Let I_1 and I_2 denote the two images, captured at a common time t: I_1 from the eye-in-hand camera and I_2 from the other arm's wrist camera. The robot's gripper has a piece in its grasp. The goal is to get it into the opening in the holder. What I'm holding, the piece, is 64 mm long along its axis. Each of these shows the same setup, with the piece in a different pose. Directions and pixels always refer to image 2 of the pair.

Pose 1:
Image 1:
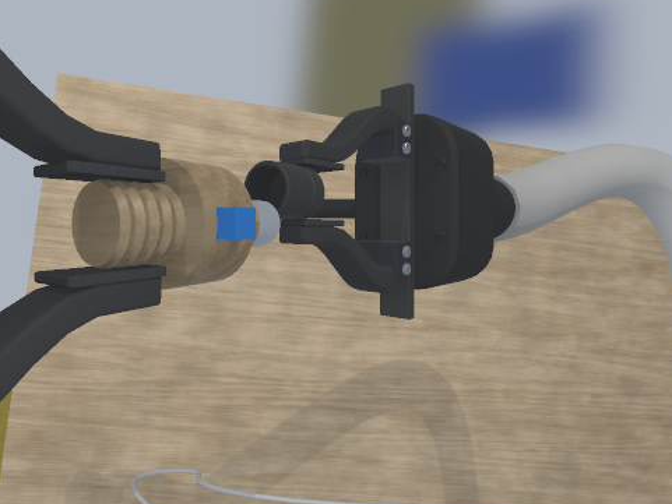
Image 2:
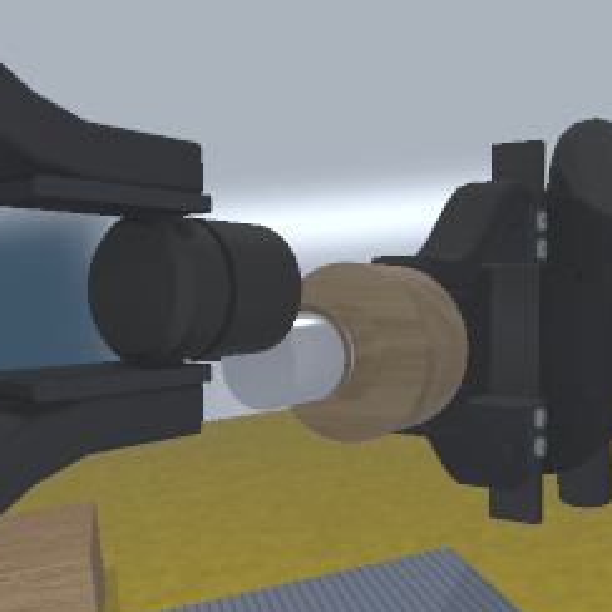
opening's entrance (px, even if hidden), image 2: (251, 288)
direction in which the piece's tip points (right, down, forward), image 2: [-0.50, 0.00, -0.87]
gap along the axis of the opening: 0.09 cm

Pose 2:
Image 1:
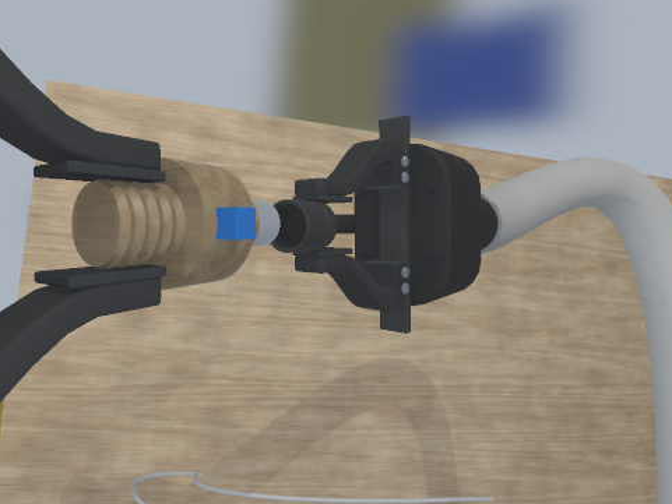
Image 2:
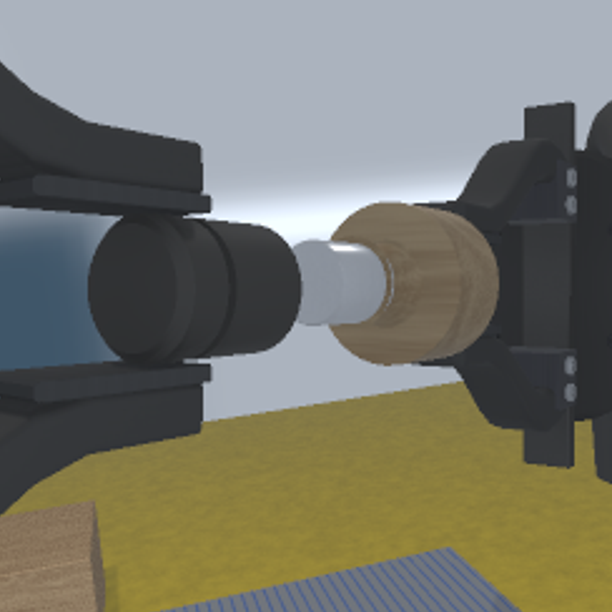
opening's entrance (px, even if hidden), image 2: (251, 288)
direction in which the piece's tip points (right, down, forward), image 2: [-0.54, 0.01, -0.84]
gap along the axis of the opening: 1.74 cm

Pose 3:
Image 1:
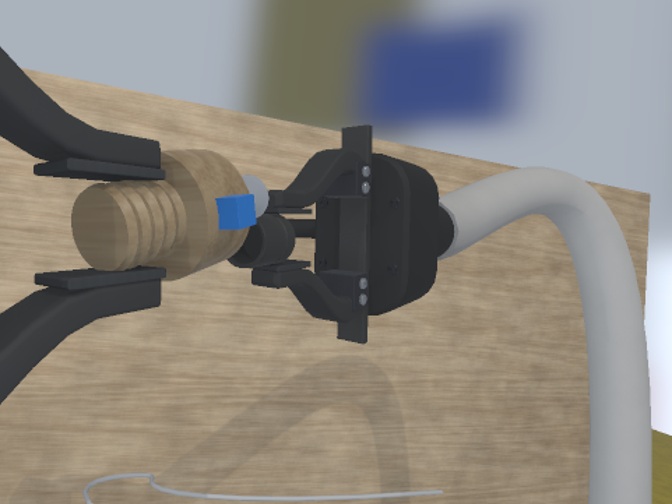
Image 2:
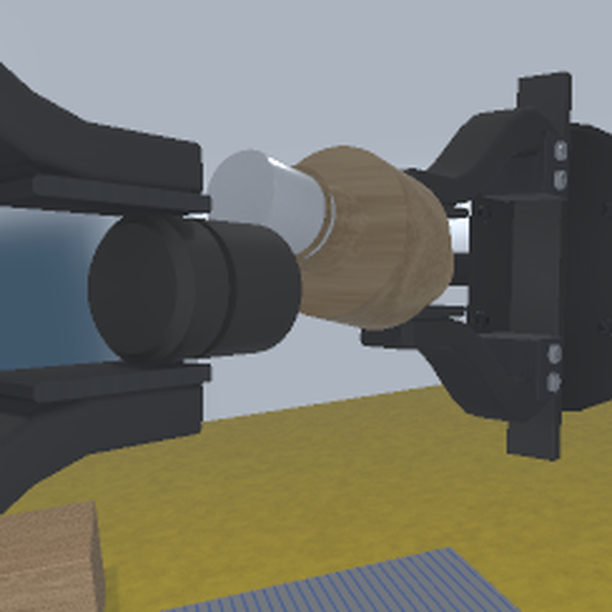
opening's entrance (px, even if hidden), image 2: (251, 288)
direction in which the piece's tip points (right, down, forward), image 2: [-0.52, -0.15, -0.84]
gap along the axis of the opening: 0.33 cm

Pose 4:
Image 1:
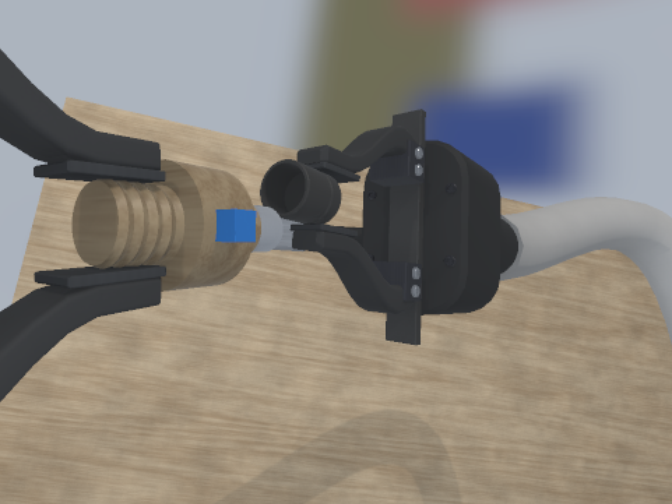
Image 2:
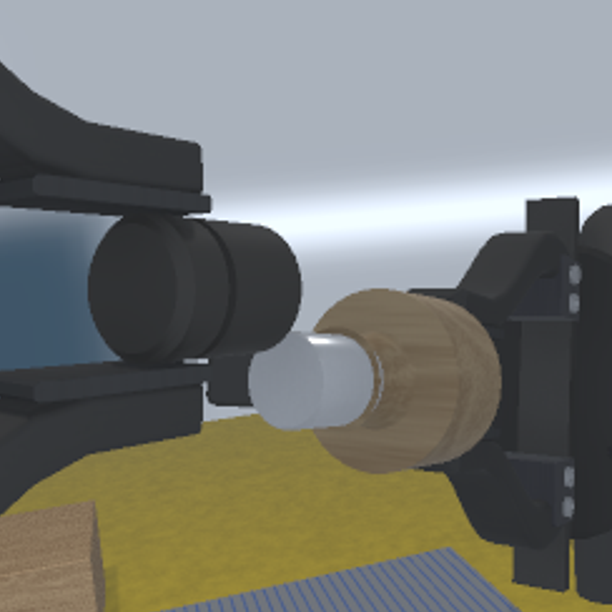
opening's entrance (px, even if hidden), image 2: (251, 288)
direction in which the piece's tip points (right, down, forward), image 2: [-0.54, -0.09, -0.84]
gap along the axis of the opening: 0.14 cm

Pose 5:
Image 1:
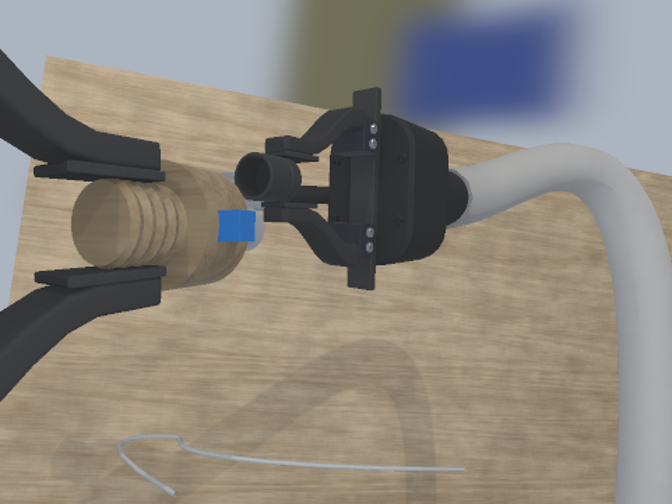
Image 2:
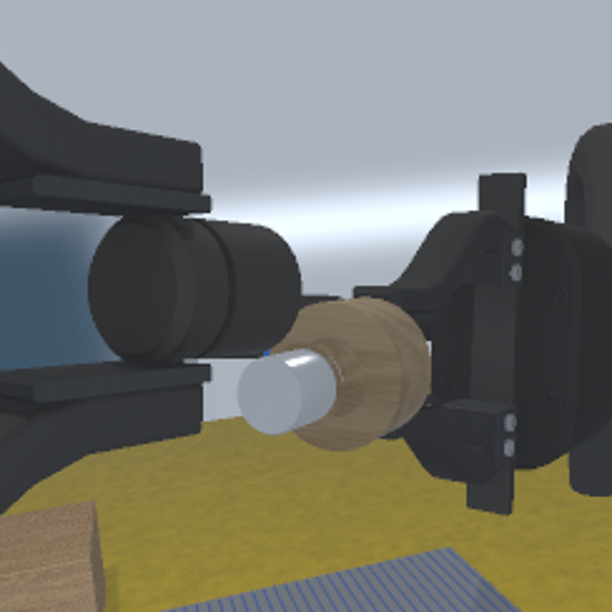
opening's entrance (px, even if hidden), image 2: (251, 288)
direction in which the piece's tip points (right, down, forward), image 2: [-0.43, 0.05, -0.90]
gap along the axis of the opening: 2.33 cm

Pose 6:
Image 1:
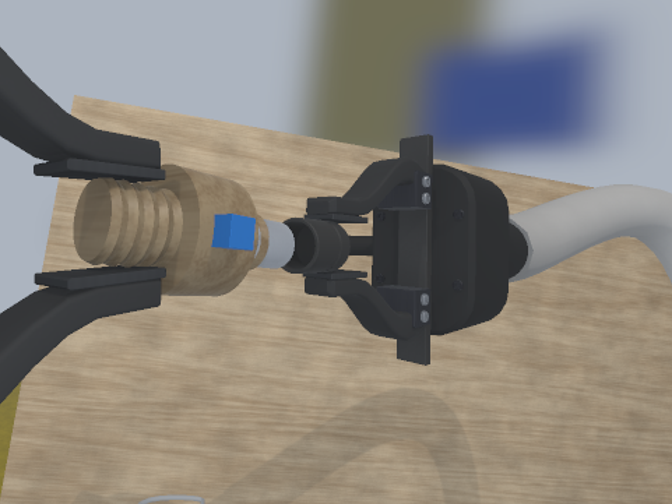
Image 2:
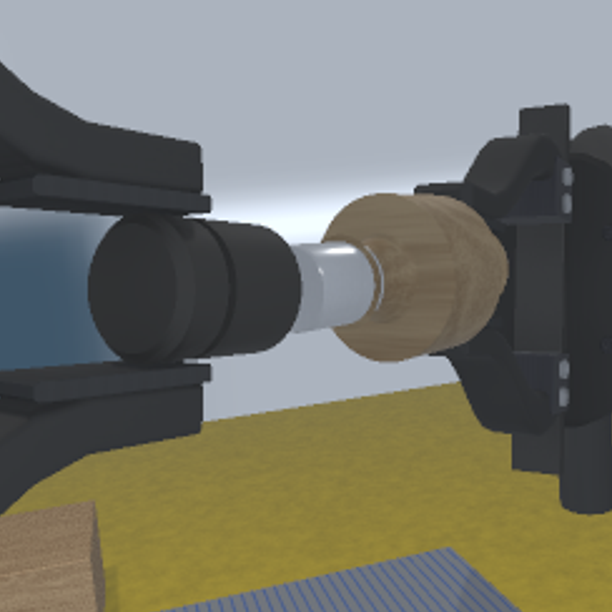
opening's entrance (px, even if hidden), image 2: (251, 288)
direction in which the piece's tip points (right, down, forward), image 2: [-0.60, 0.09, -0.79]
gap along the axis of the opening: 1.27 cm
